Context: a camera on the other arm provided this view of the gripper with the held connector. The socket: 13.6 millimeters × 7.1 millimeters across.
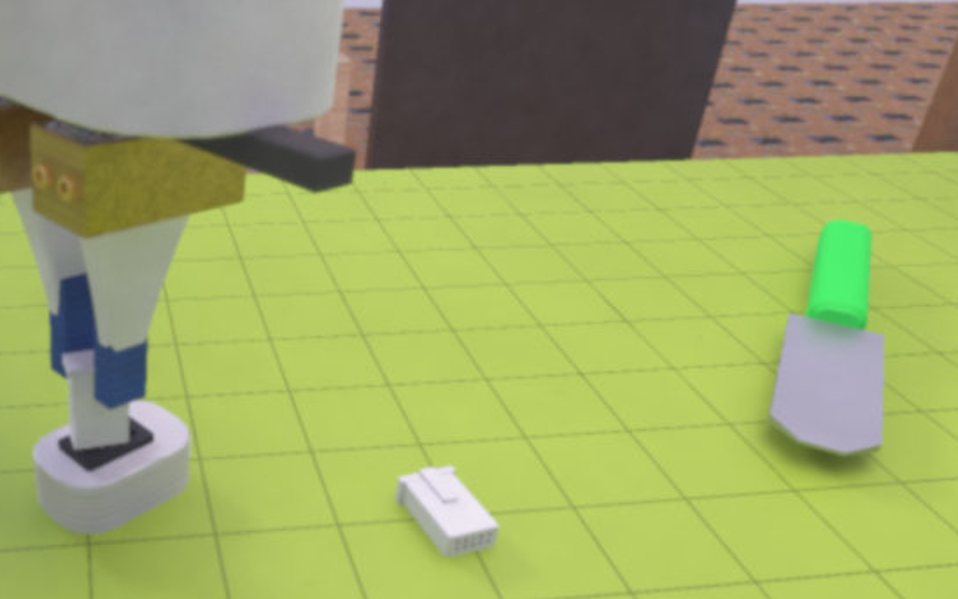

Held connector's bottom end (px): [99, 438]
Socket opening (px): [106, 437]
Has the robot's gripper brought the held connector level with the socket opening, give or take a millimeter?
Yes
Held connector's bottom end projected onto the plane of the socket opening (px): [99, 440]
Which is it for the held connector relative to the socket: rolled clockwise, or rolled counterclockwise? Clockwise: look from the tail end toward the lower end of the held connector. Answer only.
Clockwise
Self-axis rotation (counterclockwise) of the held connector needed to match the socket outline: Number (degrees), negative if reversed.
+24.0
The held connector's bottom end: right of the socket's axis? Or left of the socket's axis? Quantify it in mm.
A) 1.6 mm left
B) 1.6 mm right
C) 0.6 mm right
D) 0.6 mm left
A
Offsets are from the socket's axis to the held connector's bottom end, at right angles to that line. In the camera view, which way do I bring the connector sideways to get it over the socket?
To the right
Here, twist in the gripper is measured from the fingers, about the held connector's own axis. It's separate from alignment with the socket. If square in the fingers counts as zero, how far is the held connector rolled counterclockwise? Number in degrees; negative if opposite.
-24.1
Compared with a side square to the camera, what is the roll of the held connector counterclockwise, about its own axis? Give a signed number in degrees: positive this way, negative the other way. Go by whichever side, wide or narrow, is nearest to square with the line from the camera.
+11.2
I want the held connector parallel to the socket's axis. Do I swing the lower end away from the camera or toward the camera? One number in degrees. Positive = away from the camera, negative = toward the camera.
-2.5
